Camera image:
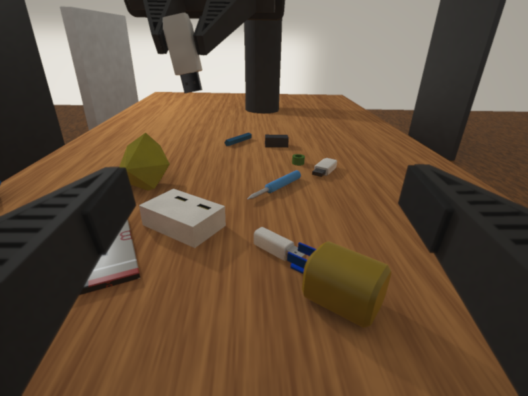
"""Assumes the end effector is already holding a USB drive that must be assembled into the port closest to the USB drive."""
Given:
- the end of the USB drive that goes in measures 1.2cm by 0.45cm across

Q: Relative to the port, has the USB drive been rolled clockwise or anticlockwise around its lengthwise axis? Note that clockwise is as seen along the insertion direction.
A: anticlockwise

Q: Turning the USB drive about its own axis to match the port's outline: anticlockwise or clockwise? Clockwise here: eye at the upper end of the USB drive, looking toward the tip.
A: clockwise

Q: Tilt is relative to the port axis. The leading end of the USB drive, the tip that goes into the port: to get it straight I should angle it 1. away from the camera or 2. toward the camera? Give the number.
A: 1

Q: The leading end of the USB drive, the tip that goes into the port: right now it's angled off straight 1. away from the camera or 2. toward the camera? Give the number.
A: 2

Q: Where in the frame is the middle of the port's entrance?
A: (204, 206)

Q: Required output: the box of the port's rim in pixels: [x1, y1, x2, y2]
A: [196, 203, 211, 210]

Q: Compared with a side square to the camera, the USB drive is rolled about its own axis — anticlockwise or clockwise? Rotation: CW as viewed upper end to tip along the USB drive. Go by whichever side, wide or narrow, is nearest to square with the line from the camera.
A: clockwise

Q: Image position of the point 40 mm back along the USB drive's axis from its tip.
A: (177, 26)

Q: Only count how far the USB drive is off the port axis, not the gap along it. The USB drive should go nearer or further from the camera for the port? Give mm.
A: Nearer, 3.5 mm.

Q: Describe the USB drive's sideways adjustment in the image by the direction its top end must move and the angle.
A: Right, 10°

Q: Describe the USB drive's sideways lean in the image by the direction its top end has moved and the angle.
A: Left, 10°

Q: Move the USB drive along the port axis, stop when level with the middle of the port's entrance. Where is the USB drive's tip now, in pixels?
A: (202, 204)

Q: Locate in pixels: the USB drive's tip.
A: (193, 91)

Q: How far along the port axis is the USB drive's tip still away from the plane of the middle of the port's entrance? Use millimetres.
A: 87.8 mm

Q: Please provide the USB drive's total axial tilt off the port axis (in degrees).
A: 13°
